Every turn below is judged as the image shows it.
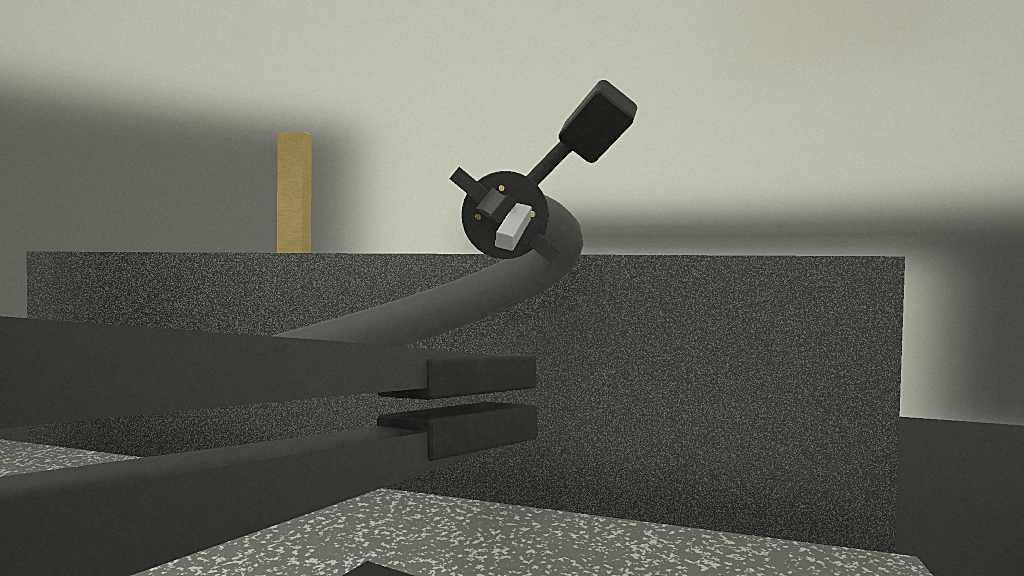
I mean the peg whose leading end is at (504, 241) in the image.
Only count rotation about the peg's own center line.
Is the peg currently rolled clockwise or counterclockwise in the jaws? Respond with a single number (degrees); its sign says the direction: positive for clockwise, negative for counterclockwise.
-31.9
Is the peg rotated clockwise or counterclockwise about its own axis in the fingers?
counterclockwise
